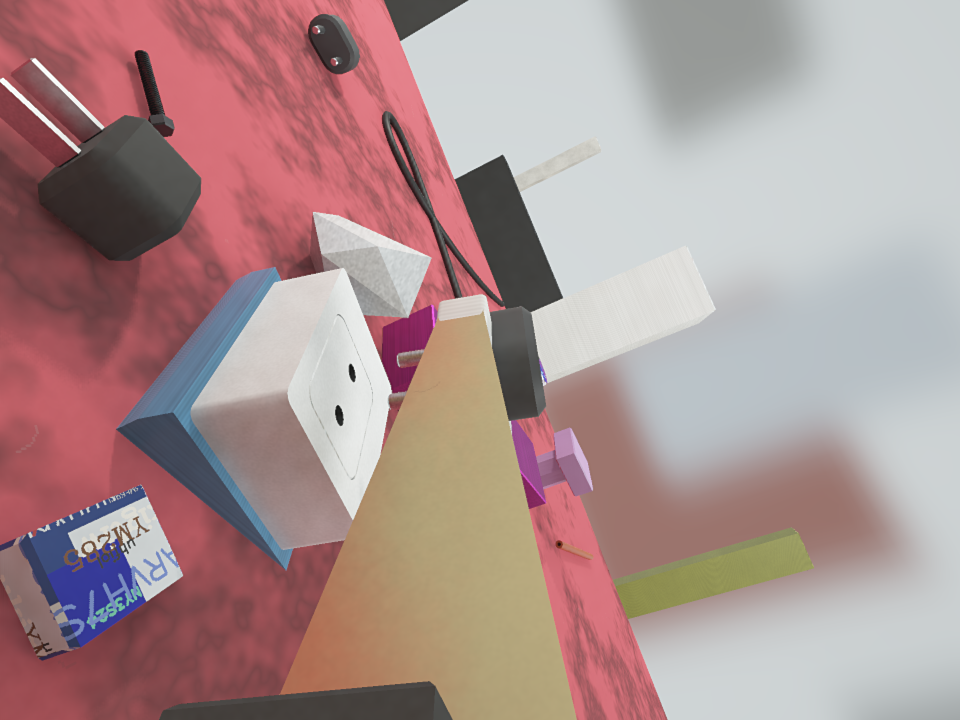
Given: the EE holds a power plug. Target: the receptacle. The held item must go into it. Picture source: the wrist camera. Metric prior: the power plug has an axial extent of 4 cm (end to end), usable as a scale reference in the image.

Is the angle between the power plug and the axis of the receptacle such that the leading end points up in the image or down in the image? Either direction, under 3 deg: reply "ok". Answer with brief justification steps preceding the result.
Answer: Leading end at (394, 380)
30 mm back along its center line: (501, 363)
If it were straight, that would be at (500, 360)
The difference has a component of 3.4 px down in the image
At about 3.69 px/mm, that's 3.4 / 3.69 = 0.9 mm
Its tail end leans asin(0.9 / 30) = 2° that way, so its leading end points up in the image
So: ok
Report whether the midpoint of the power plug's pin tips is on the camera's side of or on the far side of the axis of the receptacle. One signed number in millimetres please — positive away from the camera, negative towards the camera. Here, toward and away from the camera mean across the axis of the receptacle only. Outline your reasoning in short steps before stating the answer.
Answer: Leading end at (394, 380), receptacle at (346, 393)
Gap along the axis ≈ 13.7 mm
Pushed straight in, it lands at (347, 389)
Its miss has a component of 1.7 px away from the camera
Scale that way ≈ 1.28 px/mm
Offset = 1.7 / 1.28 = 1.3 mm
So: +1.3
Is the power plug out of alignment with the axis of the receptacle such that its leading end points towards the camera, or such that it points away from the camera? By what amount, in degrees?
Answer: 1 deg away
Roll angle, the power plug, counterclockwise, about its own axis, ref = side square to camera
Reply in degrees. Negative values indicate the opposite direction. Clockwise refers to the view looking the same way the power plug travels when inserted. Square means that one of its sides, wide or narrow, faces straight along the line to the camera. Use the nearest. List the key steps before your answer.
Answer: Across its leading end, its midline runs from (392, 374) to (396, 386)
Square to the camera, that would run from (393, 373) to (395, 388)
So it's rolled about 35° counterclockwise
So: +35
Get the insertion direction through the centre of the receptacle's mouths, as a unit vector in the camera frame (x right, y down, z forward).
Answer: [-0.98, 0.18, 0.10]
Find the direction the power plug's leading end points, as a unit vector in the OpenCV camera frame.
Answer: [-0.98, 0.15, 0.11]
